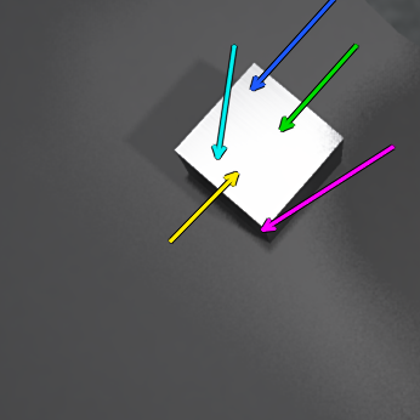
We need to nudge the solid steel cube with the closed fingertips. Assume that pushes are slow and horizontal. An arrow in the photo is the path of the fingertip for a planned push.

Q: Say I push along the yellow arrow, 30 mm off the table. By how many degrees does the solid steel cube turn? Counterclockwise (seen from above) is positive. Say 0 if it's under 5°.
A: 0
